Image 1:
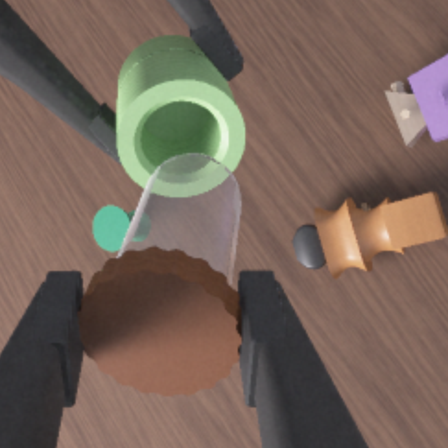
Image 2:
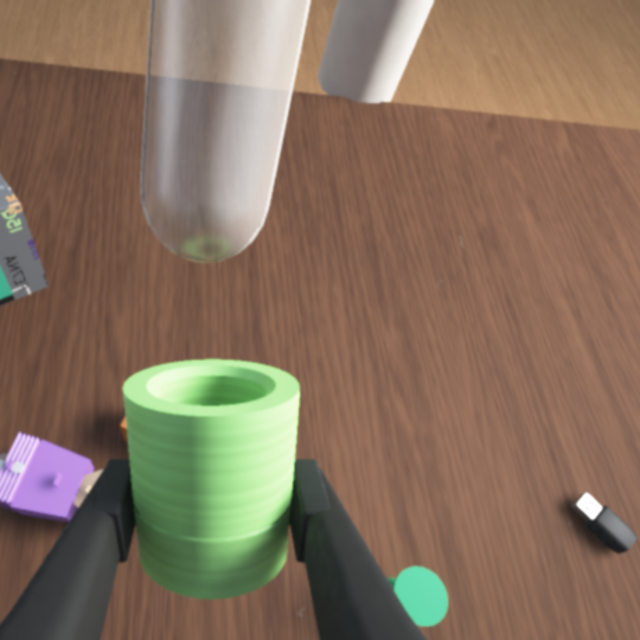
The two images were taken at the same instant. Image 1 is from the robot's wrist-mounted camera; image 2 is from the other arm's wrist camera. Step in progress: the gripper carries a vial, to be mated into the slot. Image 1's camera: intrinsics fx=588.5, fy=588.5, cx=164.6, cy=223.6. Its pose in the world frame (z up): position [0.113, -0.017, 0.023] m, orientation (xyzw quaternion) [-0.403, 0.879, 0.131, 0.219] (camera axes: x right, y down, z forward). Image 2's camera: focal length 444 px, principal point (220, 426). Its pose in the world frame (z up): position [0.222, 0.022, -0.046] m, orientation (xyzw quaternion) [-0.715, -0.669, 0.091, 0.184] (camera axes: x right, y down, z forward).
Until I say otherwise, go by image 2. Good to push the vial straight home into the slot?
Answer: Not yet. Tilt the vial's tail end 9° left and 10° away from the camera, pivoting on its tip. Move the vial 2.6 mm right. Then guide it straight in.
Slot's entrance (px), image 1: (181, 142)
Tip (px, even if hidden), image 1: (198, 179)
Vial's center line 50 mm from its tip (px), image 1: (165, 304)
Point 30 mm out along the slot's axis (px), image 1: (191, 194)
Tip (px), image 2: (197, 259)
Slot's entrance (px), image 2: (211, 382)
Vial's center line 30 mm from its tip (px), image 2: (222, 66)
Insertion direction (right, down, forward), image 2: [0.00, 0.91, 0.40]
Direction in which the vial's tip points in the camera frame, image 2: [-0.16, 0.82, 0.54]
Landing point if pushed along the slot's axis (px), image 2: (199, 382)
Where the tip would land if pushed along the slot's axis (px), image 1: (188, 136)
